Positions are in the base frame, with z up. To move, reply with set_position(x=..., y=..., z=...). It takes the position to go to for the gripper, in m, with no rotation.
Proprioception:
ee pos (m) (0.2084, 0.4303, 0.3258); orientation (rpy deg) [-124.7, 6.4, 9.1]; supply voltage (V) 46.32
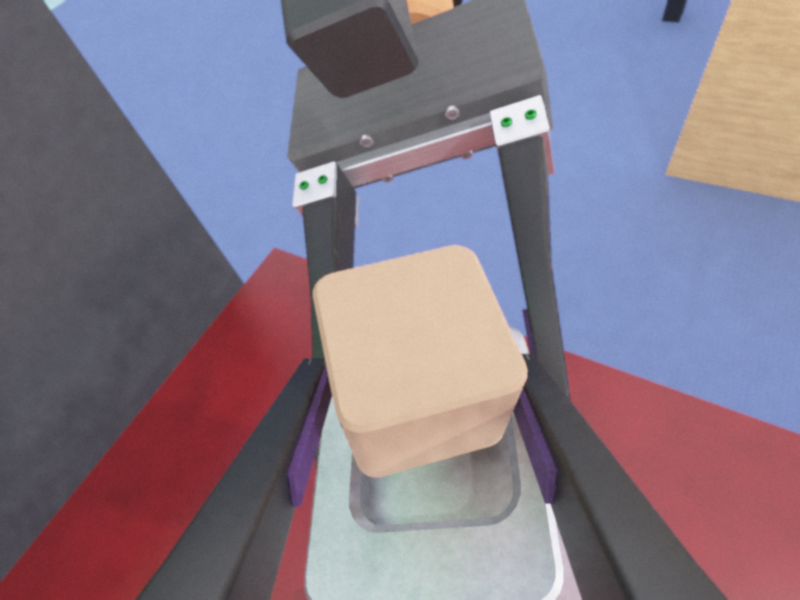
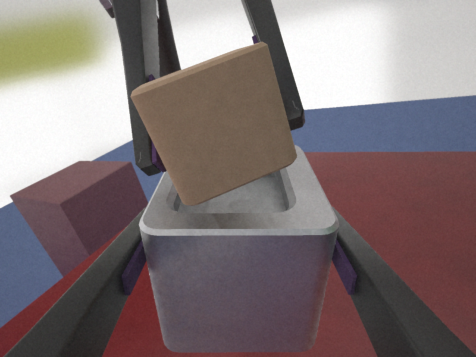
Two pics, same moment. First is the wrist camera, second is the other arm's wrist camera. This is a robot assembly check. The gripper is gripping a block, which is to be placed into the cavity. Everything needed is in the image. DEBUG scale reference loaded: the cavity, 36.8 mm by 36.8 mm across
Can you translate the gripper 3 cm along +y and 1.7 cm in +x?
set_position(x=0.2254, y=0.4603, z=0.3258)
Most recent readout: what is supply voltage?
46.32 V
